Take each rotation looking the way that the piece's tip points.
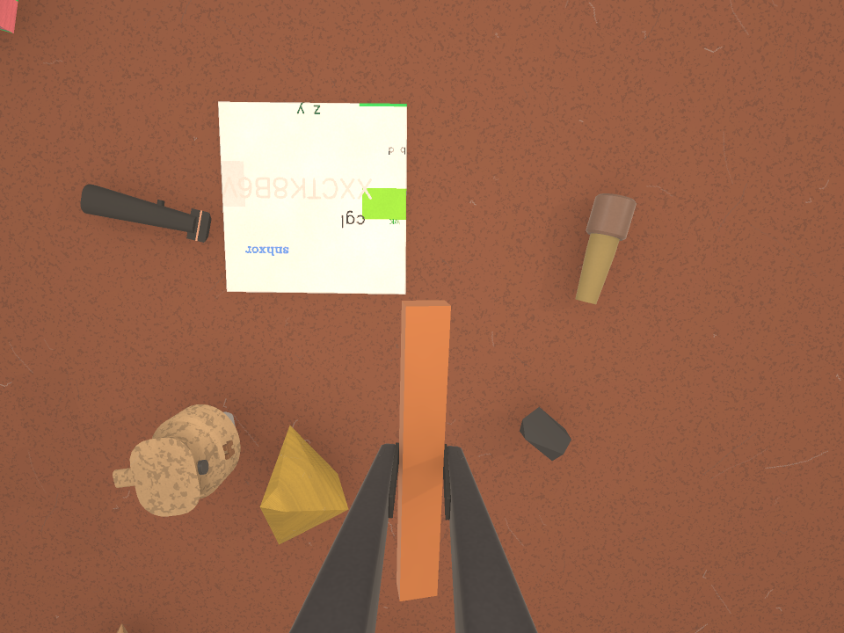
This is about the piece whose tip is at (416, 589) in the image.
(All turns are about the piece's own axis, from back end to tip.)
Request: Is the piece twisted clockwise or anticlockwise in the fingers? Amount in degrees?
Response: anticlockwise, 13°
